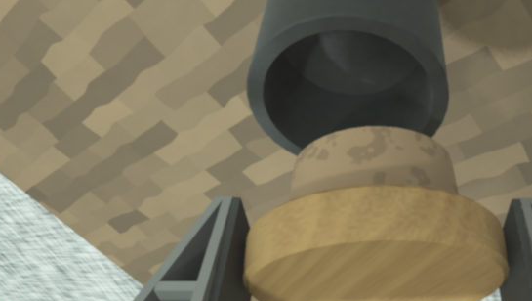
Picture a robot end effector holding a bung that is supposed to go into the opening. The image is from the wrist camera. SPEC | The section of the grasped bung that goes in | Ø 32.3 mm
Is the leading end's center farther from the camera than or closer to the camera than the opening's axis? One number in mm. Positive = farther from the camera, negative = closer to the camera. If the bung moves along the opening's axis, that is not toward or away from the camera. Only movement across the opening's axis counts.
8
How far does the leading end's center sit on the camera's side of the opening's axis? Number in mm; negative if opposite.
-8
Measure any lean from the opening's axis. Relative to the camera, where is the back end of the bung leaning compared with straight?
Away from the camera
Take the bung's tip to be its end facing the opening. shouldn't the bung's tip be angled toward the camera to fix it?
no
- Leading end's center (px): (373, 172)
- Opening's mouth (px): (348, 103)
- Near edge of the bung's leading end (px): (377, 126)
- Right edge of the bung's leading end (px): (450, 172)
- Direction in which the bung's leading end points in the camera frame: [-0.05, -0.87, 0.49]
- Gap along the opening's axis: 11 mm
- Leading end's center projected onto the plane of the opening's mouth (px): (373, 133)
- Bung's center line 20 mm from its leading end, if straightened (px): (372, 260)
